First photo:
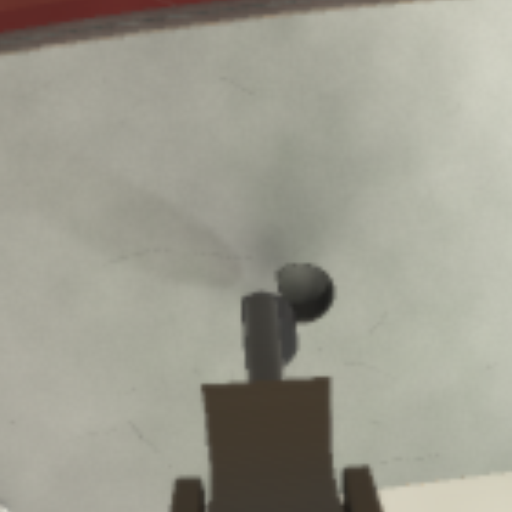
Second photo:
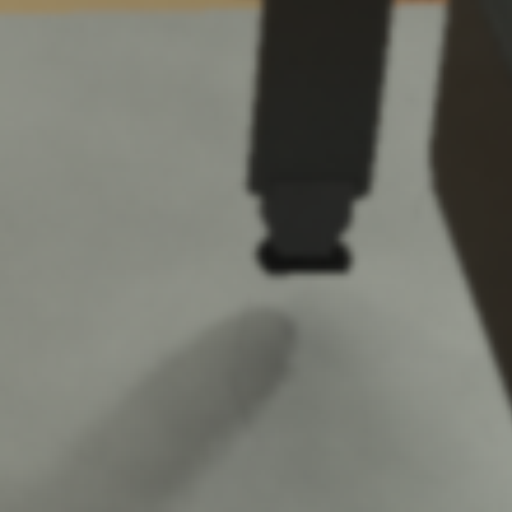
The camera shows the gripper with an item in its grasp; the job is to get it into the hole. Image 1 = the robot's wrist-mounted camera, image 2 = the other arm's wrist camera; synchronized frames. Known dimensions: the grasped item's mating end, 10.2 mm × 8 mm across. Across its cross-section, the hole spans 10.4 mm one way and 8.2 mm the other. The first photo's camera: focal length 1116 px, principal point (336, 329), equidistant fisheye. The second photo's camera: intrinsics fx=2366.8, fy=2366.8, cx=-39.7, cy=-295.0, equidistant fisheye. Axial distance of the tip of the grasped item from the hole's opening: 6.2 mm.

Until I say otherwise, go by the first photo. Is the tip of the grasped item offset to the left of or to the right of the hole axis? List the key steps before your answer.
Tip at (261, 308), hole at (300, 294)
Gap along the axis ≈ 6.2 mm
Pushed straight in, it lands at (260, 289)
Its miss has a component of 39.3 px to the left
Scale that way ≈ 6.23 px/mm
Offset = 39.3 / 6.23 = 6.3 mm
Final answer: Left
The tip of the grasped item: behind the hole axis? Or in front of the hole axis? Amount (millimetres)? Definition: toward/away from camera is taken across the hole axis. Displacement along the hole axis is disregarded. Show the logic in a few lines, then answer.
The first photo: tip at (261, 308), hole at (300, 294)
The second photo: tip at (302, 246), hole at (304, 256)
Let g be the gap along the axis, d the offset away from the first photo's camera, and s the offset to the right in the first photo
s ≈ -6.3 mm
In the first photo it looks 1.4 mm out along the axis: 0.48 g + 0.88 d + 0.03 s = 1.4
In the second photo it looks 1.1 mm out along the axis: 0.8 g + 0.12 d + 0.59 s = 1.1
Solving: g = 6.3 mm, d = -1.6 mm
Final answer: 1.6 mm in front
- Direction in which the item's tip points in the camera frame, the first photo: [-0.09, -0.50, 0.86]
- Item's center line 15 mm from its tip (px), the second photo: (314, 132)
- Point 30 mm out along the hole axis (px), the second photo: (328, 30)
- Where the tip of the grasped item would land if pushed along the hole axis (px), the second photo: (297, 291)
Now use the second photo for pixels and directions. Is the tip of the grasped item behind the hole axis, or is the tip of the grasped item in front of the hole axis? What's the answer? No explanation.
In front
